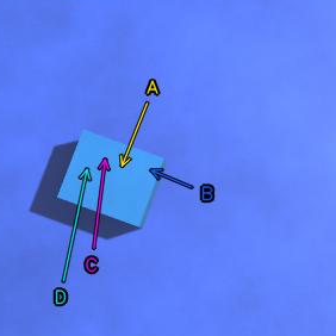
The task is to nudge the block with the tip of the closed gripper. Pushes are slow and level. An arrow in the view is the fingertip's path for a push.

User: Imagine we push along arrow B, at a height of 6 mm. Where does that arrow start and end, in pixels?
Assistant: From (191, 187) to (151, 170)

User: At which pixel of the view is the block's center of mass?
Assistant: (113, 180)

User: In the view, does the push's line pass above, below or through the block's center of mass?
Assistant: Above it

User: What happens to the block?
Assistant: It slides, and turns counterclockwise by about 10° (seen from above).
